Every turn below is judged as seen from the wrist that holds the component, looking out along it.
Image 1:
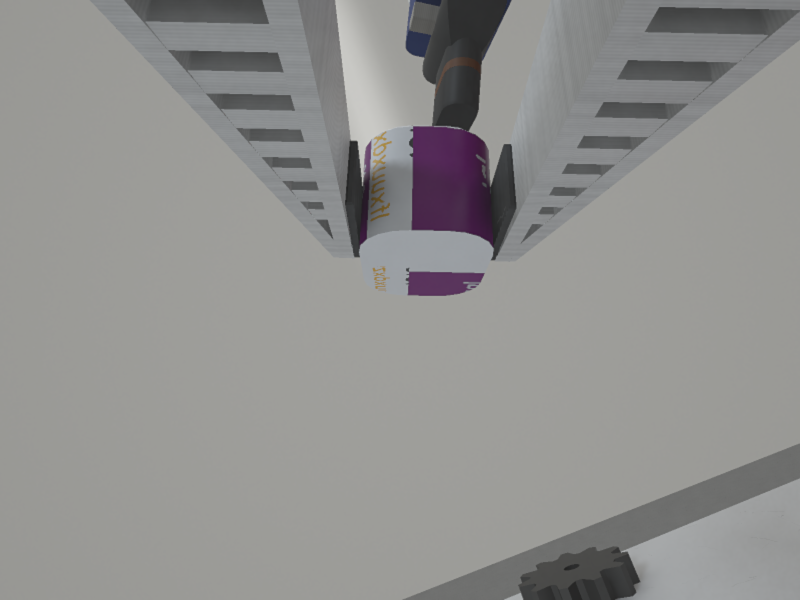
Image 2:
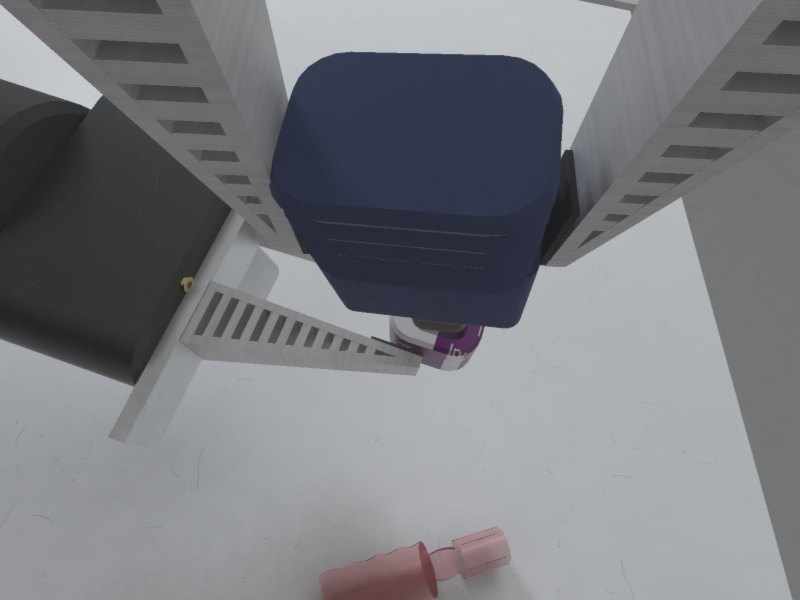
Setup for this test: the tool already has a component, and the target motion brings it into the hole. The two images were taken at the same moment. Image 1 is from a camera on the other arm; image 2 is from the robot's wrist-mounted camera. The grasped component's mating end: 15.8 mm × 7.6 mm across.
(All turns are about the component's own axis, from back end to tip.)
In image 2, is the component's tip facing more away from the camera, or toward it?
away
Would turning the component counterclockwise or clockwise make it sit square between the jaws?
counterclockwise
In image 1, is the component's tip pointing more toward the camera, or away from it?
toward
